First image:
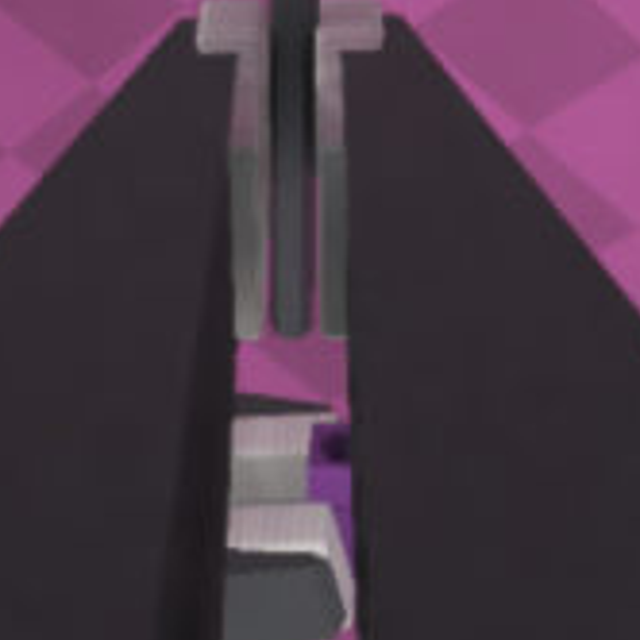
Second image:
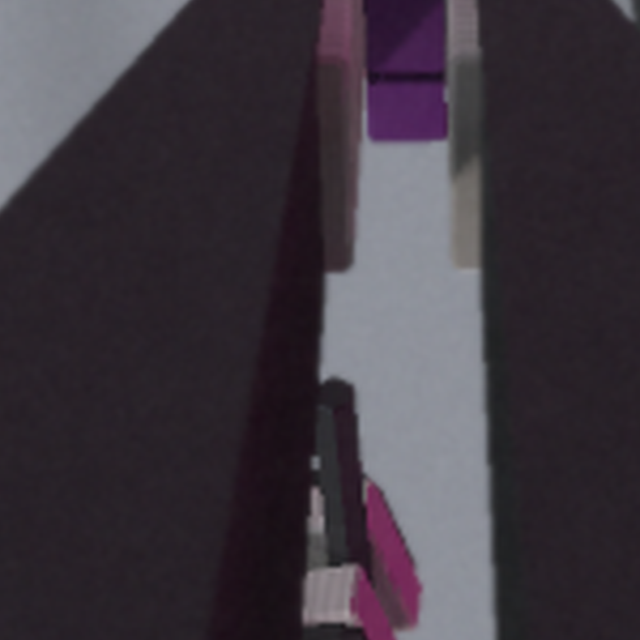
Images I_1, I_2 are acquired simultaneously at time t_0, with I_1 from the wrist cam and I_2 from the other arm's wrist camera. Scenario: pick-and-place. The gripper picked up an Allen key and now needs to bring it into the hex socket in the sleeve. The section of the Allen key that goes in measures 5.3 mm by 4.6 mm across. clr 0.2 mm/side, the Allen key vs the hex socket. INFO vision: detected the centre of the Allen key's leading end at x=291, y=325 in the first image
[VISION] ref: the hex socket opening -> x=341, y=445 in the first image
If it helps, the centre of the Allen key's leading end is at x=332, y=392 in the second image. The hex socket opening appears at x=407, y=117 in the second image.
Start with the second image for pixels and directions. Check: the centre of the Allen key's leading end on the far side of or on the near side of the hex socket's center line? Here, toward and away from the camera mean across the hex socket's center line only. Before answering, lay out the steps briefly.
The second image: tip at x=332, y=392, hex socket at x=407, y=117
The first image: tip at x=291, y=325, hex socket at x=341, y=445
Let g be the gap along the axis, d the offset away from the second image's camera, and s the offset to the right in the second image
s ≈ -8.7 mm
In the second image it looks 28.5 mm out along the axis: 0.79 g - 0.61 d - 0.02 s = 28.5
In the first image it looks -5.6 mm across the axis (right is positive): 0.99 d + 0.13 s = -5.6
Solving: g = 32.4 mm, d = -4.5 mm
So: near side

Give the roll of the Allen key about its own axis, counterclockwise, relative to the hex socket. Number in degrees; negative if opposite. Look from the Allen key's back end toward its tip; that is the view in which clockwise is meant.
-3

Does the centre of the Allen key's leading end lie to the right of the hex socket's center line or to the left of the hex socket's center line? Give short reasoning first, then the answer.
Tip at x=332, y=392, hex socket at x=407, y=117
Gap along the axis ≈ 32.4 mm
Pushed straight in, it lands at x=320, y=150
Its miss has a component of 88.5 px left
Scale that way ≈ 10.17 px/mm
Offset = 88.5 / 10.17 = 8.7 mm
So: left

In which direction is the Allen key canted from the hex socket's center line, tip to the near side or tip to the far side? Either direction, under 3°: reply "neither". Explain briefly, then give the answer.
Tip at x=332, y=392
20 mm back along its center line: x=345, y=520
If it were straight, that would be at x=339, y=524
The difference has a component of 3.1 px to the far side
At about 7.26 px/mm, that's 3.1 / 7.26 = 0.4 mm
Its back end leans asin(0.4 / 20) = 1° that way, so its tip points to the near side
So: neither

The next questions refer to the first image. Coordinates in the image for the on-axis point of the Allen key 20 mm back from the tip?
x=292, y=196

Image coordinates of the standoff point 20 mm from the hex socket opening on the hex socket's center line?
x=340, y=342

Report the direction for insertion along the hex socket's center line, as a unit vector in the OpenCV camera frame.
[0.01, 0.80, 0.60]

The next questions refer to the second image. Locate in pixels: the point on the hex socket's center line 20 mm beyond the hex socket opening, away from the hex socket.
x=411, y=269

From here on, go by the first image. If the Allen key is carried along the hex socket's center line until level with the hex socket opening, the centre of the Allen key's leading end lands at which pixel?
x=297, y=498
